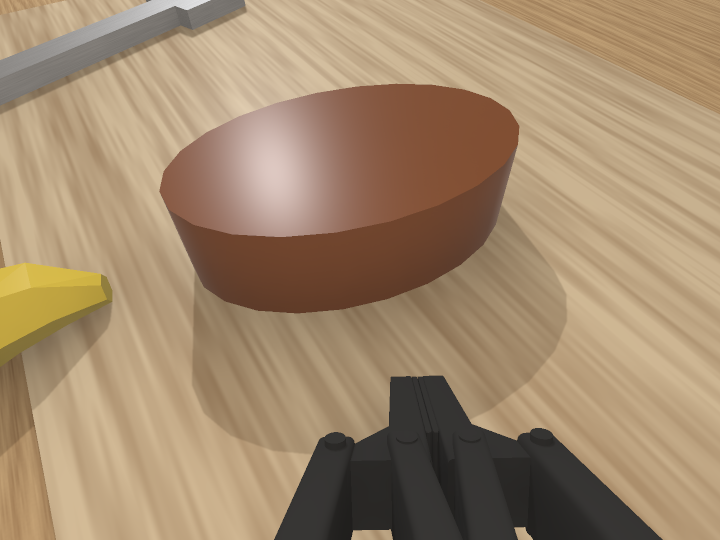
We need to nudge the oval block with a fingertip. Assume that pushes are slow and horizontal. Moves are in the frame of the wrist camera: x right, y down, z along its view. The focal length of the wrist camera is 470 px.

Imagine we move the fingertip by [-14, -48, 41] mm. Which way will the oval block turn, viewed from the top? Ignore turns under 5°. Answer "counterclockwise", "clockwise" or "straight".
straight

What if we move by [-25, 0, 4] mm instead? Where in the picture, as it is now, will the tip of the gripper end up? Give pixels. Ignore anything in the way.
[332, 397]

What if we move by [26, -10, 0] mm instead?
[506, 368]
